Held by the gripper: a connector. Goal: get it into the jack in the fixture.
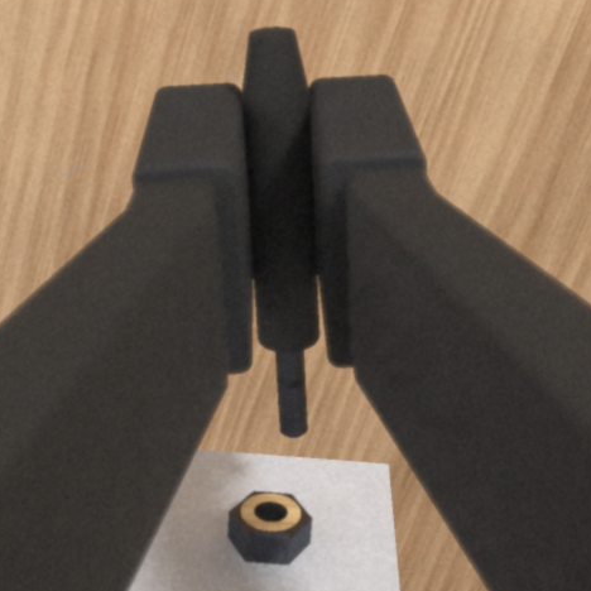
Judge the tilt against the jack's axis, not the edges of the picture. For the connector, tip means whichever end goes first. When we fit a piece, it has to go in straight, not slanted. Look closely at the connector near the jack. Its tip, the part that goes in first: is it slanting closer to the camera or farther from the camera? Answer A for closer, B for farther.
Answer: B
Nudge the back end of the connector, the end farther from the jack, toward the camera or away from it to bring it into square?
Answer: Away from it
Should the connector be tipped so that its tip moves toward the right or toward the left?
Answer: Its tip should move toward the left.
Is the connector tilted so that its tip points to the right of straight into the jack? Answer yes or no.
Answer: yes
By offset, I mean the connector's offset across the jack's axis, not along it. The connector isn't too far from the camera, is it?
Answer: Yes, it is.
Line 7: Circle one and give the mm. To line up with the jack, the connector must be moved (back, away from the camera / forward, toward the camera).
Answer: Forward, toward the camera, 5 mm
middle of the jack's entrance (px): (270, 511)
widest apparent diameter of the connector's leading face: 20 px
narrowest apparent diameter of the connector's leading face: 12 px
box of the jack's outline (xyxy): [253, 501, 287, 522]
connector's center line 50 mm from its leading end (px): (272, 39)
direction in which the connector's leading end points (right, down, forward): [0.04, 0.91, 0.41]
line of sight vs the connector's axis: 53 degrees
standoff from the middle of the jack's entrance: 9 mm
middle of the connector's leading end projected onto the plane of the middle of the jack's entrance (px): (289, 490)
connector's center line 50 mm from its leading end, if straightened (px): (324, 30)
